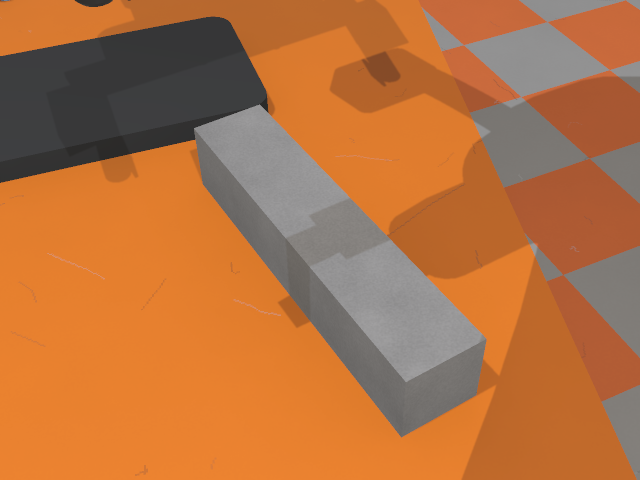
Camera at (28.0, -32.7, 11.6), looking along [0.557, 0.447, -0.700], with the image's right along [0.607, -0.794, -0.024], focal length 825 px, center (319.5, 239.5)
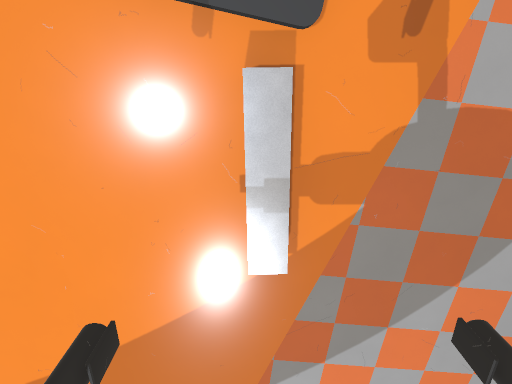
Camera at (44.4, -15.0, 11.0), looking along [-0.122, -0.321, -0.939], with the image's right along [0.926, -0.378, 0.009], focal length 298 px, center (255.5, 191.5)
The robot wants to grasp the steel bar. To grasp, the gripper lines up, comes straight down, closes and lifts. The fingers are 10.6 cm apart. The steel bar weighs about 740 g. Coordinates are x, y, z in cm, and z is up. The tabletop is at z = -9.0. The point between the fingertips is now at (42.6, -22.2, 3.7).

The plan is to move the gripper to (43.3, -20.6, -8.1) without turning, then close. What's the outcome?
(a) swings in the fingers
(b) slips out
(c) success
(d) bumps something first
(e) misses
c

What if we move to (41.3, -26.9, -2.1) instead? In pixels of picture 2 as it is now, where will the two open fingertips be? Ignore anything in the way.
(188, 318) and (379, 316)

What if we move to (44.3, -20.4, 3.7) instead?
(139, 268) and (505, 266)

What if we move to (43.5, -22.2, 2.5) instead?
(156, 297) and (460, 294)

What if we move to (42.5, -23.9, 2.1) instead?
(159, 331) and (434, 329)

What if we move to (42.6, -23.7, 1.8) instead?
(158, 321) and (429, 318)
